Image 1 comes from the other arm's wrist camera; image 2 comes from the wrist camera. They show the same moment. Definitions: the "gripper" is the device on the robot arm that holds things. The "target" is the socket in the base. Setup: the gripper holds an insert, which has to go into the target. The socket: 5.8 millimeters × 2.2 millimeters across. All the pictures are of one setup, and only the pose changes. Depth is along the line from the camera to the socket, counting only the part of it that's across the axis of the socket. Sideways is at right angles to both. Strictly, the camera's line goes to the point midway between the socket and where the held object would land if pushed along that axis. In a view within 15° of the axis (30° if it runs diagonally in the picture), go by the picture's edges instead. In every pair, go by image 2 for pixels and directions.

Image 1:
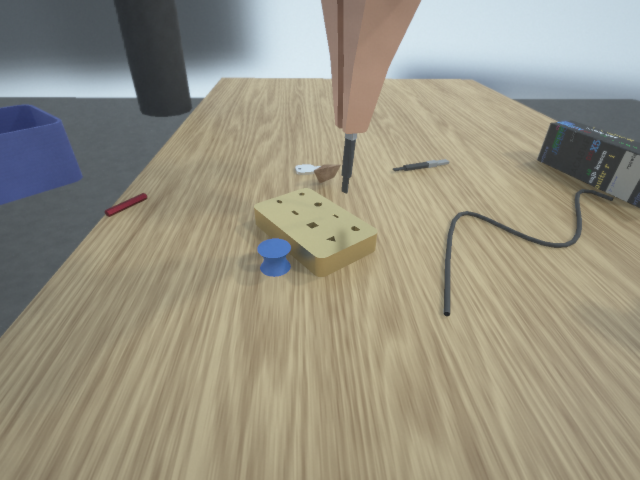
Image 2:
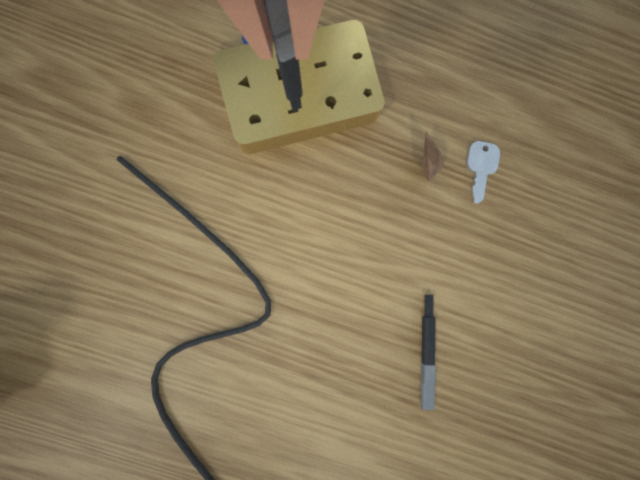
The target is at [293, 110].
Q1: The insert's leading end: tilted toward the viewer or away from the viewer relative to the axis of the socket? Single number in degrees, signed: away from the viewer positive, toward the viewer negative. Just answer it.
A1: 2
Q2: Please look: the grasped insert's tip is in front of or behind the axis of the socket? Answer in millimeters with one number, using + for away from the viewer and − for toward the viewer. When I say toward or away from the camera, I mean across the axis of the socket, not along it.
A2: -7.8
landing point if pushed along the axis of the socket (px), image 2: [297, 124]

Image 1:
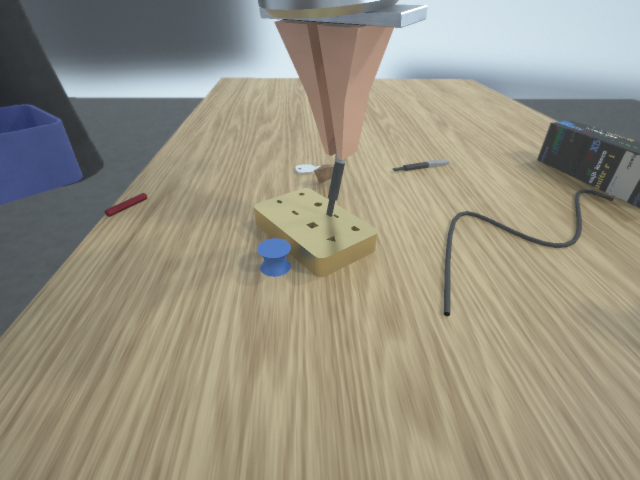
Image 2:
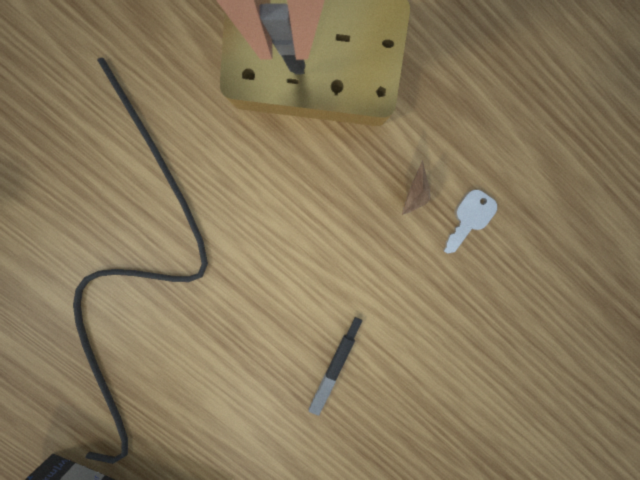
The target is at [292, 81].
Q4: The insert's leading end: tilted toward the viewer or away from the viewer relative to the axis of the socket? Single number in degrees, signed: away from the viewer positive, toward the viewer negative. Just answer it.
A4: 12
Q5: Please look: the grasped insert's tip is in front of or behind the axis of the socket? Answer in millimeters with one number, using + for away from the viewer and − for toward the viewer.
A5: 2.9
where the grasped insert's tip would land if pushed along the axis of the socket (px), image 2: [299, 72]

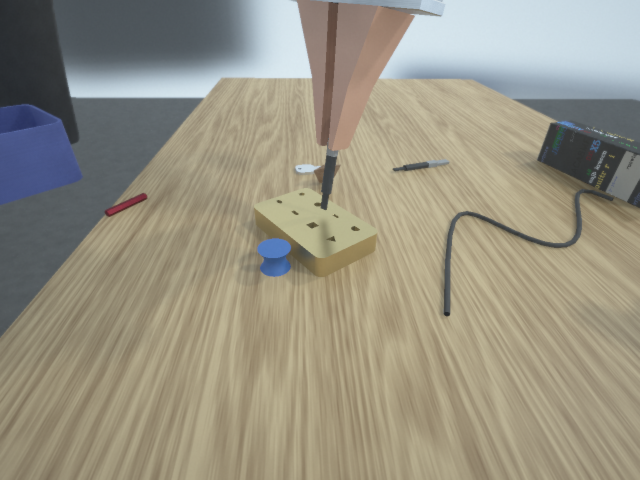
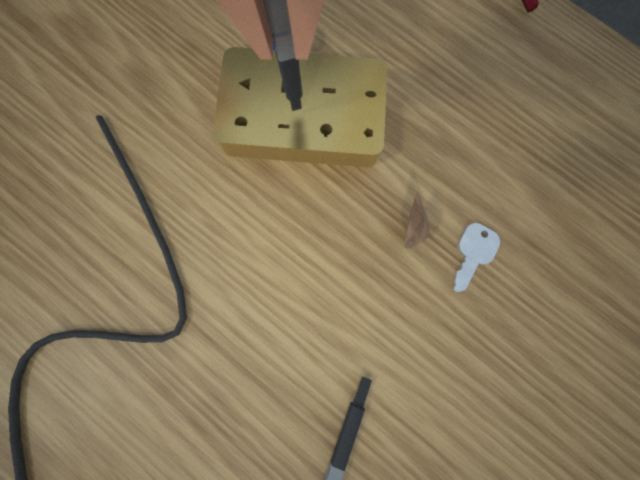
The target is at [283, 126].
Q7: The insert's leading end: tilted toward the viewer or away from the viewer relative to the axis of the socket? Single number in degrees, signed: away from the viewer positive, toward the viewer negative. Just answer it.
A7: 8
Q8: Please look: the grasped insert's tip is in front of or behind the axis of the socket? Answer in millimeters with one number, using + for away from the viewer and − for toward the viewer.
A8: 5.1
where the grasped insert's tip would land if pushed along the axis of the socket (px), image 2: [297, 114]

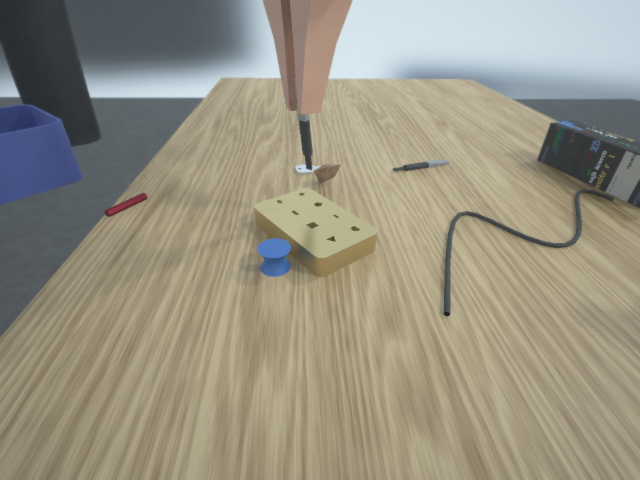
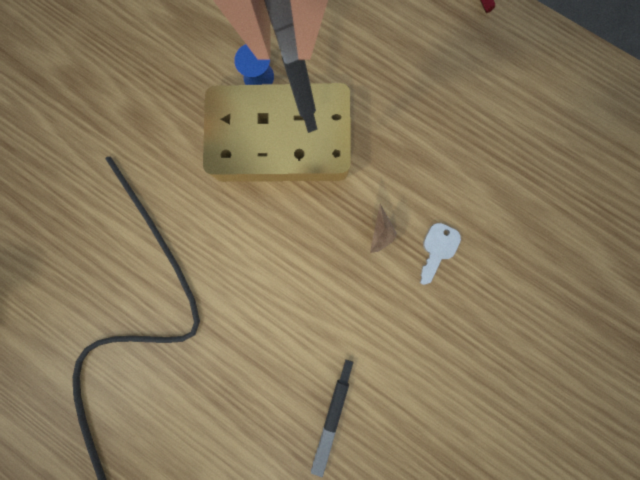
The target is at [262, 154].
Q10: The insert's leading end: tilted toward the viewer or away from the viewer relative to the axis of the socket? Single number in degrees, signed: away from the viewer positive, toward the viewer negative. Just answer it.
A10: -12
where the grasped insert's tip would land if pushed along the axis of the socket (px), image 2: [315, 151]

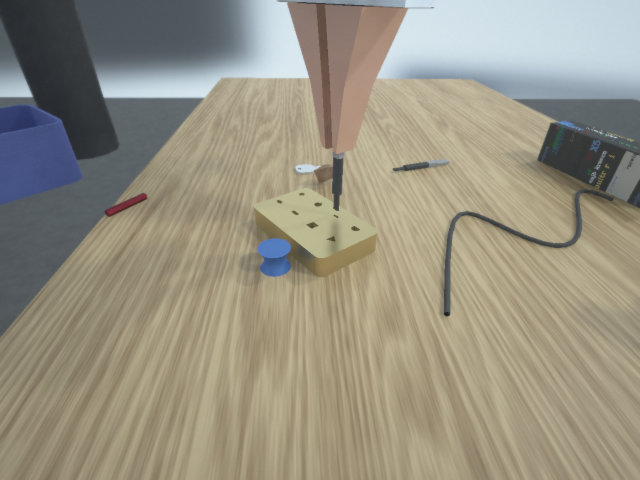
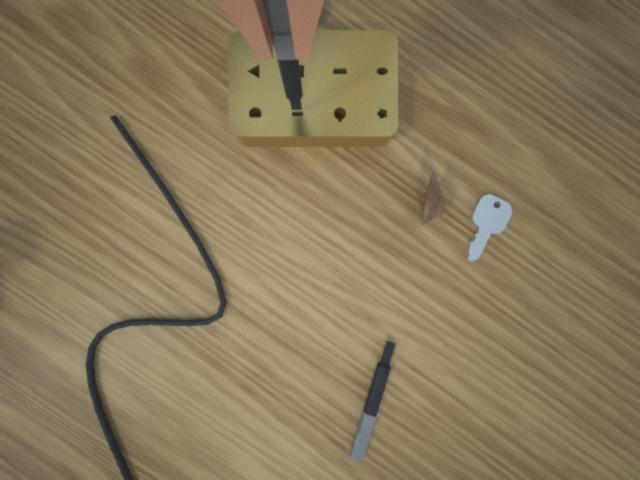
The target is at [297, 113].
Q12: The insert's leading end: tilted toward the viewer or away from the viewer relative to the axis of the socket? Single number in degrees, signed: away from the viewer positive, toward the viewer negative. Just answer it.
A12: 0
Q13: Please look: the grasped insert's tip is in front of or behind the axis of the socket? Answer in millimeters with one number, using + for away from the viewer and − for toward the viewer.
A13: 0.0
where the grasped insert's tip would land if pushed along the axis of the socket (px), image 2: [297, 113]

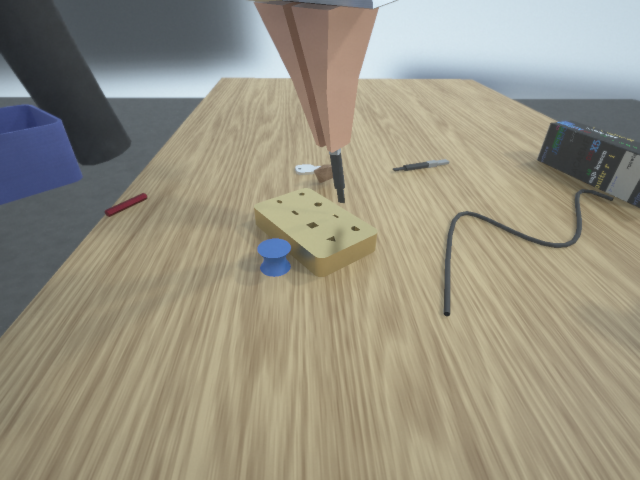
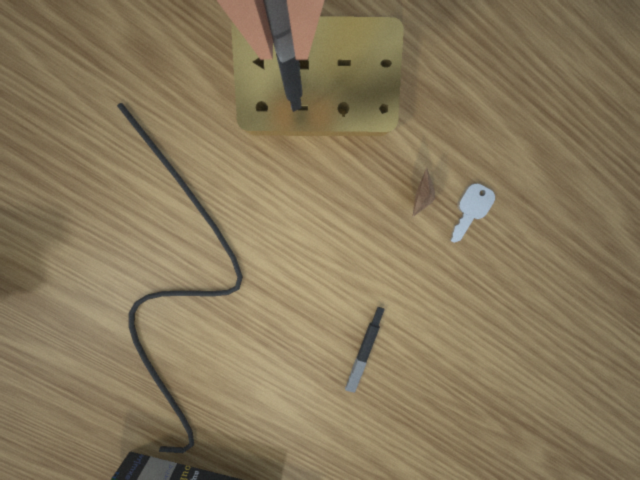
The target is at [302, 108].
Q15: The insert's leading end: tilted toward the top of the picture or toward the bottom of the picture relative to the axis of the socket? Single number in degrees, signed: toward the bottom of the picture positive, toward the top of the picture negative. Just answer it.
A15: 13
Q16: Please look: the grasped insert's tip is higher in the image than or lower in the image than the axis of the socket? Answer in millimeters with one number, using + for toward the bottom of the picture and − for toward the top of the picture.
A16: 3.0
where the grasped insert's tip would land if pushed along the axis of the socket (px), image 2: [298, 114]
